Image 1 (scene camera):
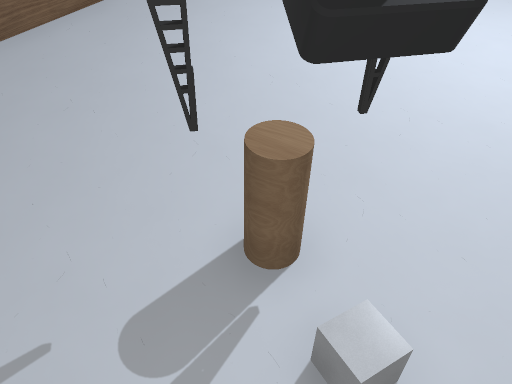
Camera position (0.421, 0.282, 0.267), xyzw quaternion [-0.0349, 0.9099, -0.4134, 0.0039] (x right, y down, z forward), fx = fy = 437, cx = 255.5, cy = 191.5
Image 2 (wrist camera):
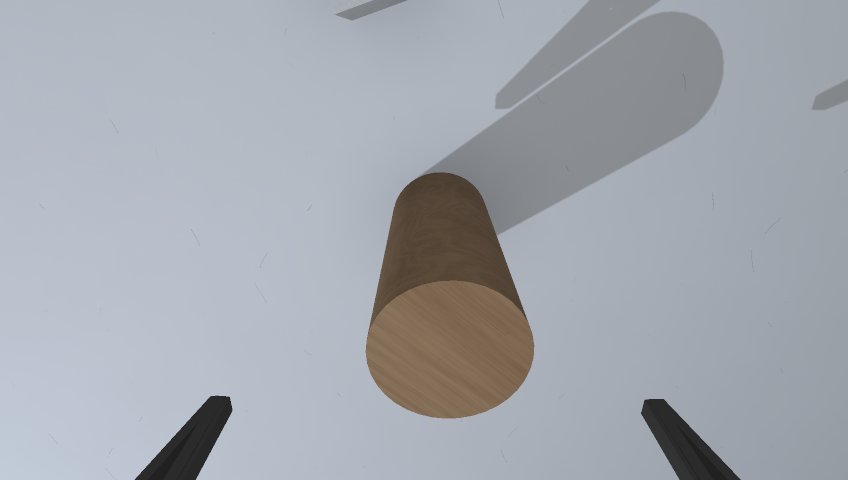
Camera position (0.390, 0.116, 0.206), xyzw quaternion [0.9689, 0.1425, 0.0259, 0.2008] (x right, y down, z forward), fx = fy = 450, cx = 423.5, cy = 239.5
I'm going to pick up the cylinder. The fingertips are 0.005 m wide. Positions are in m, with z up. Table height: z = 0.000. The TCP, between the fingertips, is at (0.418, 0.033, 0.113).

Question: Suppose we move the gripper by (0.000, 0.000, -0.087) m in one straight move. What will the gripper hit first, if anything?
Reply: Nothing

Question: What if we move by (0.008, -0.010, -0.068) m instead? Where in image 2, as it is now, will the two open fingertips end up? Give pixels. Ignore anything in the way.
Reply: (311, 306) and (575, 308)
